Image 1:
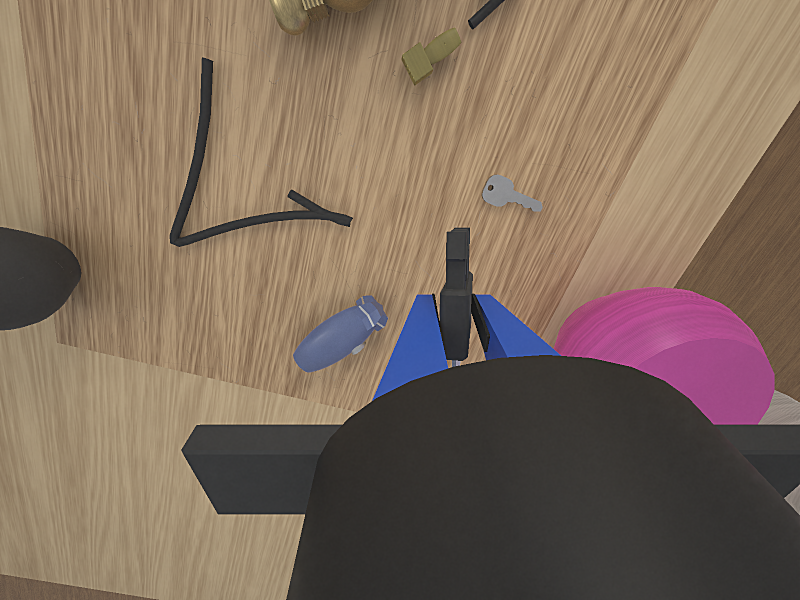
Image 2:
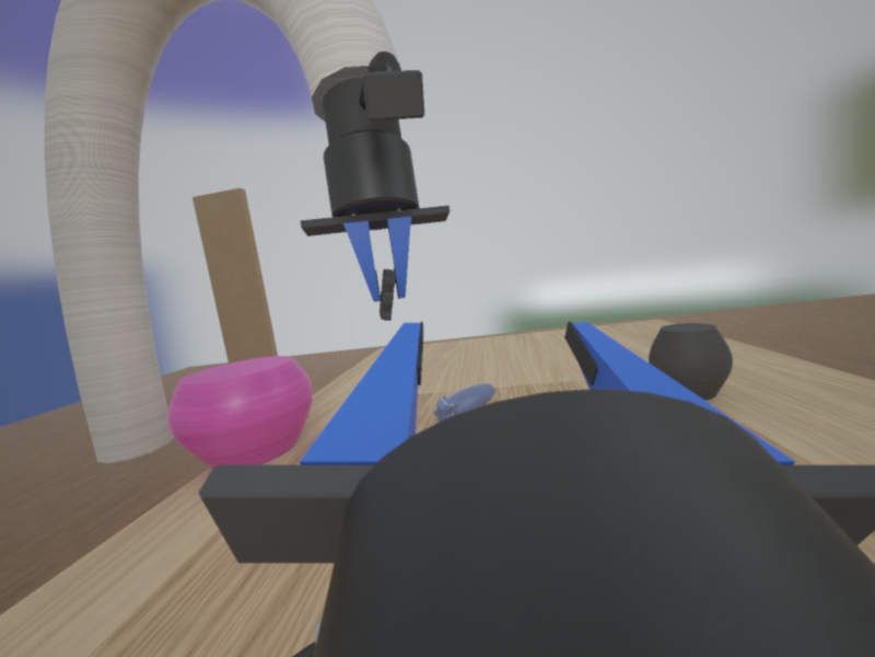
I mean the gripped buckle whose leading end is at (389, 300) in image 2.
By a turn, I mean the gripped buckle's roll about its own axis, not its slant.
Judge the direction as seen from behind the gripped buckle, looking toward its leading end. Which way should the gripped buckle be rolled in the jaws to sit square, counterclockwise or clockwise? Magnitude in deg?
14° clockwise
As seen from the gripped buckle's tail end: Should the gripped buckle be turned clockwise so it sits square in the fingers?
Yes
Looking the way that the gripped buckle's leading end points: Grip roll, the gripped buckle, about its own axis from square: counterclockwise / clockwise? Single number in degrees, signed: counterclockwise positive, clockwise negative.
14
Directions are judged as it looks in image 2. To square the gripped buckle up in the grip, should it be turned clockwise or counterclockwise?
Counterclockwise
